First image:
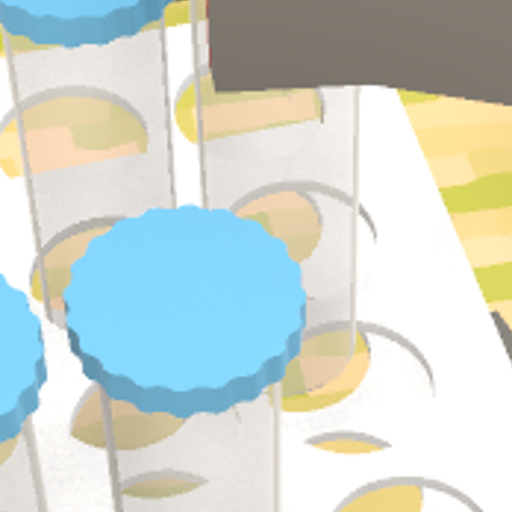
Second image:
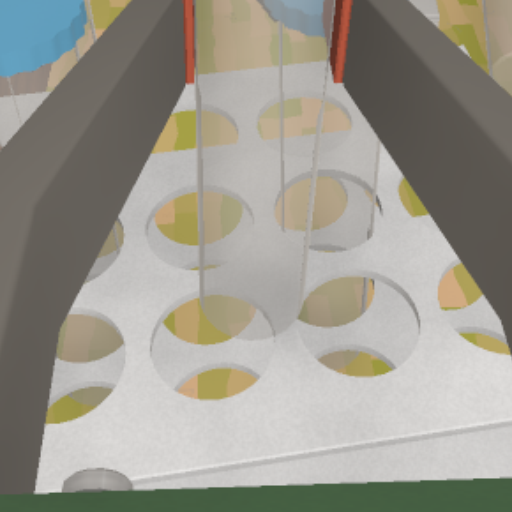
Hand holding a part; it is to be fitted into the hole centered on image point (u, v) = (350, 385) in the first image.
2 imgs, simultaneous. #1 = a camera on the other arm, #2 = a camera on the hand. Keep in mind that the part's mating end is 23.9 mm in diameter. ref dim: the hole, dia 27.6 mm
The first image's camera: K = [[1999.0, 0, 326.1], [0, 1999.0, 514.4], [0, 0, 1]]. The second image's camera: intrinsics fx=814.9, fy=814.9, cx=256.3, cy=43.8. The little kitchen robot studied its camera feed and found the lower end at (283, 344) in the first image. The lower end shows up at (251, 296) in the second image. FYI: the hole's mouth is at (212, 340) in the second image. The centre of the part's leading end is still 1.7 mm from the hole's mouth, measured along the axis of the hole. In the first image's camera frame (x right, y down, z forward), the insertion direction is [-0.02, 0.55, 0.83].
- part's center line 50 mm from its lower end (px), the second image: (258, 138)
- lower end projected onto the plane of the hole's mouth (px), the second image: (251, 300)
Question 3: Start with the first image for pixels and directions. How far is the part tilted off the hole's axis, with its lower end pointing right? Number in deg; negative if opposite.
0.9
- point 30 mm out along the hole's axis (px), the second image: (203, 254)
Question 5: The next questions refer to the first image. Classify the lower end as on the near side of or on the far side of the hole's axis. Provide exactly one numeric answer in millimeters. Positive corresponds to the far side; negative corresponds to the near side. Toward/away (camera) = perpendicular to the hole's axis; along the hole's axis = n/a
7.0
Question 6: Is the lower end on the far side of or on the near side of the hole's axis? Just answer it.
far side
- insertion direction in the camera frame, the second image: [0.03, 0.79, 0.61]
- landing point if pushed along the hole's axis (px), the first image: (283, 350)
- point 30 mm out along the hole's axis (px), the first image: (356, 265)
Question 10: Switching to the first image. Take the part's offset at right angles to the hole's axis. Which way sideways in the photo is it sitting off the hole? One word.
left
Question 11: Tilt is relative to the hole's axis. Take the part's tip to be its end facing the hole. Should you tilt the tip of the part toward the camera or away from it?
away
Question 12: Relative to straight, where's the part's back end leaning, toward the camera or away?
It's leaning away from the camera.
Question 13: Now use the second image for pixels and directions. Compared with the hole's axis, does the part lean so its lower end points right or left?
left
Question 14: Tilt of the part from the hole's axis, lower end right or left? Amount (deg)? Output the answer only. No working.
left, 3.4°
